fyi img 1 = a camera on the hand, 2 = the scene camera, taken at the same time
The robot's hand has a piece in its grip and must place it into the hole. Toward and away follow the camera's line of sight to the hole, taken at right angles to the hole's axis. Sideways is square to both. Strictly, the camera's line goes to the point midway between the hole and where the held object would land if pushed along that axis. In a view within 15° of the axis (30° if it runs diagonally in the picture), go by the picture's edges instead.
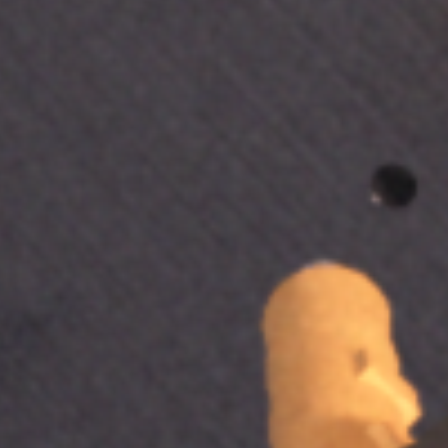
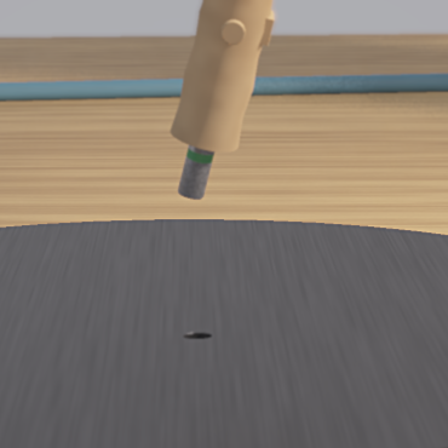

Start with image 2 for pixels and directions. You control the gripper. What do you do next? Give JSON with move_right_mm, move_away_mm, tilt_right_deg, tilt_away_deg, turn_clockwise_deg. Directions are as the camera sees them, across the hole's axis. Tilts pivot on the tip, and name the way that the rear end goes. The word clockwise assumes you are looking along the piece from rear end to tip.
{"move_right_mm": 0.6, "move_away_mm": -1.0, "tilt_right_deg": -14, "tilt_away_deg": 10, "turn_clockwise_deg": 0}
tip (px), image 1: (321,281)
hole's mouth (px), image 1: (393,186)
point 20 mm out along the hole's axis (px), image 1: (332,294)
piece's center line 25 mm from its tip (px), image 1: (339,435)
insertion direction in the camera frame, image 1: [0.26, -0.32, 0.91]
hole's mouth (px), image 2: (197,335)
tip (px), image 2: (190,194)
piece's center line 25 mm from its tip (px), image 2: (235,11)
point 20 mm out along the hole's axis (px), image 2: (194,186)
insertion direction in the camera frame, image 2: [0.02, 0.97, 0.24]
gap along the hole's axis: 18.7 mm
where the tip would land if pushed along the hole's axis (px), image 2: (192,334)
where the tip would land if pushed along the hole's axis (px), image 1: (379,181)
